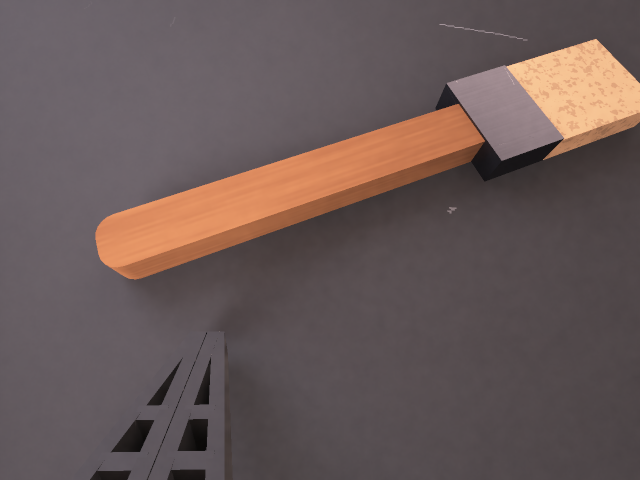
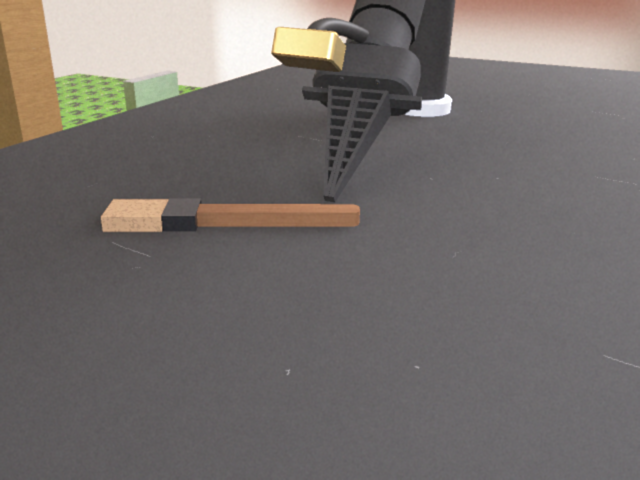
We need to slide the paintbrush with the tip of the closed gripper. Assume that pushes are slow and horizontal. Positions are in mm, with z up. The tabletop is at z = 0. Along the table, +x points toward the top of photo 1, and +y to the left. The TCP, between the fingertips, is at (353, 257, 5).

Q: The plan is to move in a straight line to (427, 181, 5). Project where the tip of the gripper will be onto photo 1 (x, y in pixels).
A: (440, 136)

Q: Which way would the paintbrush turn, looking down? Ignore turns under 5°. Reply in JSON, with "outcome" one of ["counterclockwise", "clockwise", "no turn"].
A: {"outcome": "clockwise"}

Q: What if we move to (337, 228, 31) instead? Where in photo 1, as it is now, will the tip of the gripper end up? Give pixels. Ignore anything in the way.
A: (308, 406)
